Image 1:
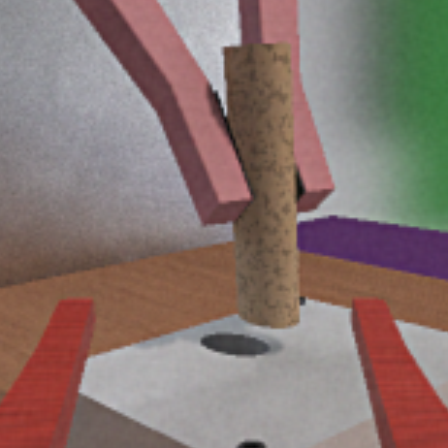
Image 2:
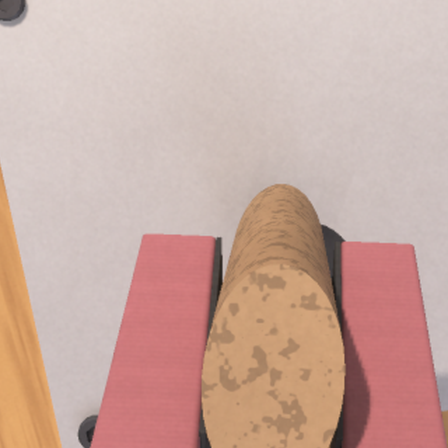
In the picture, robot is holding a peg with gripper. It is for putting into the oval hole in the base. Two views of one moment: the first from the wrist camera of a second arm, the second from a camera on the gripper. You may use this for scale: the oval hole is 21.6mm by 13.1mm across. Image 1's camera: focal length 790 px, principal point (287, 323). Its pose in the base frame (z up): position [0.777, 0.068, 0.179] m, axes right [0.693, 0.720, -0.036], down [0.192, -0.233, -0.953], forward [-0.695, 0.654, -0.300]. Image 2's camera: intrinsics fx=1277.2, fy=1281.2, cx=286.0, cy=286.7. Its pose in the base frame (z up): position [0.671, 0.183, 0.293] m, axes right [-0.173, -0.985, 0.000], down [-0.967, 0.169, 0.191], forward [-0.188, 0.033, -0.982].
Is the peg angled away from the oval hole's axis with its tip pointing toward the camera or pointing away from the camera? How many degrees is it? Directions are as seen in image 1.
0°
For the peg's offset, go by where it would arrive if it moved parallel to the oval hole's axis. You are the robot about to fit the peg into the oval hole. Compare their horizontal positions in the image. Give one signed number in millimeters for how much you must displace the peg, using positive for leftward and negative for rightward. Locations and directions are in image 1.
+8.6 mm
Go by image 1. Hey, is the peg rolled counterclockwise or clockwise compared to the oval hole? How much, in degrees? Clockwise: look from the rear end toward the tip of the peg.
Clockwise, 14°
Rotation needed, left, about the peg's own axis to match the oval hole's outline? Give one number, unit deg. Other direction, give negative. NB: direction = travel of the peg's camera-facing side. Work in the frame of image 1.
-14
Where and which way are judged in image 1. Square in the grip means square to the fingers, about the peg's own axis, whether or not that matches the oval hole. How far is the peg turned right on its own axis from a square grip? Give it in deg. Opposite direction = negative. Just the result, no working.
-2
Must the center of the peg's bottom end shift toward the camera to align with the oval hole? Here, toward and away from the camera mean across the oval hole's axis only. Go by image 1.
No
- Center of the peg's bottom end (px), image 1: (268, 316)
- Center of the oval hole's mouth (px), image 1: (234, 344)
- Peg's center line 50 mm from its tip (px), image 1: (258, 100)
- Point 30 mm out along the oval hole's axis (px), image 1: (227, 223)
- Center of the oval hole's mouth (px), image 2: (321, 298)
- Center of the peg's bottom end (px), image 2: (277, 261)
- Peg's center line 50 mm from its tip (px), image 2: (274, 350)
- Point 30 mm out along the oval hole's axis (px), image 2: (327, 348)
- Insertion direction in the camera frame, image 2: [0.00, -0.19, 0.98]
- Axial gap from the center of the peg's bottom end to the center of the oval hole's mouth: 7.4 mm
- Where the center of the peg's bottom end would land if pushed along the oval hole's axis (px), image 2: (278, 252)
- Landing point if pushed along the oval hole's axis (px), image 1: (269, 345)
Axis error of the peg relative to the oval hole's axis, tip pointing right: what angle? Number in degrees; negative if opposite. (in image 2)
0
